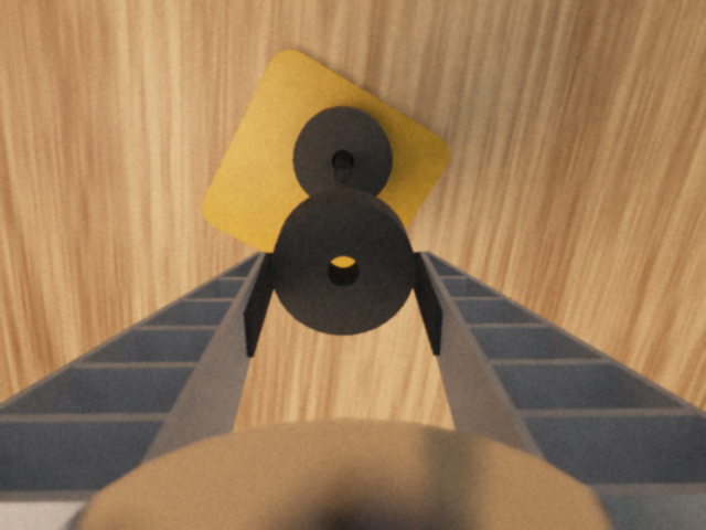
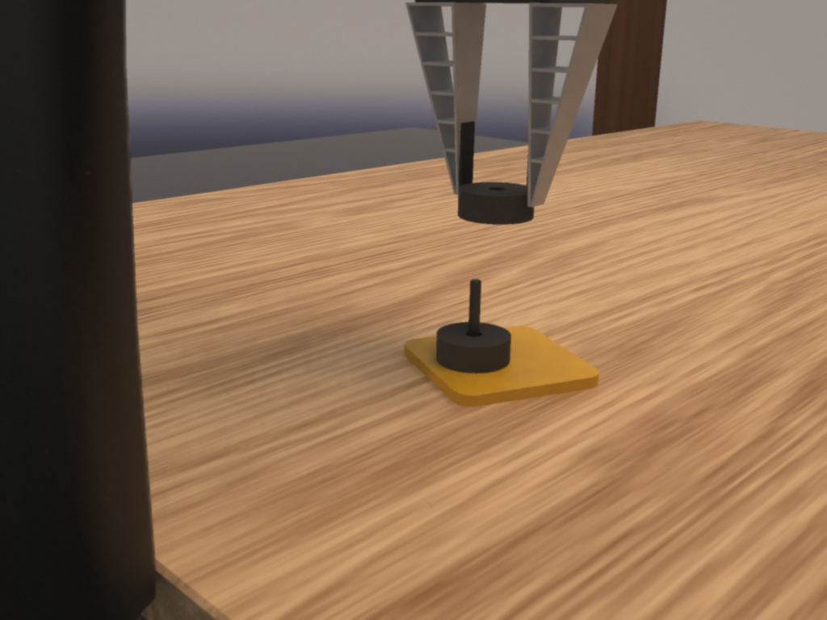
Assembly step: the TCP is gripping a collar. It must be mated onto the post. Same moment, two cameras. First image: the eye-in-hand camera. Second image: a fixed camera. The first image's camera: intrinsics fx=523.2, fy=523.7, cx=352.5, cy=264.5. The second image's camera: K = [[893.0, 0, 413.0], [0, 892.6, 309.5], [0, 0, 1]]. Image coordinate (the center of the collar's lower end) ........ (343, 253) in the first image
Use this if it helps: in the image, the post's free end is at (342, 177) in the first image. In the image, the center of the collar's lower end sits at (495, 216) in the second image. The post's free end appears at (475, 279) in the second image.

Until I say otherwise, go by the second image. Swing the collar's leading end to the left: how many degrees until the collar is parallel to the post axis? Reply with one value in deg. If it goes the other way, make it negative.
0
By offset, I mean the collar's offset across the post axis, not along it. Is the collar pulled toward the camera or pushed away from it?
pushed
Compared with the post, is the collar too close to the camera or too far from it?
Too far
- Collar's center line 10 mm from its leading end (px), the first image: (343, 265)
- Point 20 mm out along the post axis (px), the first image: (342, 191)
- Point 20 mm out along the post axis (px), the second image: (477, 242)
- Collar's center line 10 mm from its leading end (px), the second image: (496, 197)
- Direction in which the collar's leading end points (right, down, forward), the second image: [-0.01, 0.95, 0.32]
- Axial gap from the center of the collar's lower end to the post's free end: 30.9 mm
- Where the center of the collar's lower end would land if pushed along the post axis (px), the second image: (493, 273)
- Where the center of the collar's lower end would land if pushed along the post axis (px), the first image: (343, 222)
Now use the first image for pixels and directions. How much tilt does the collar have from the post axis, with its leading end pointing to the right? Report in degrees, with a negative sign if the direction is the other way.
0
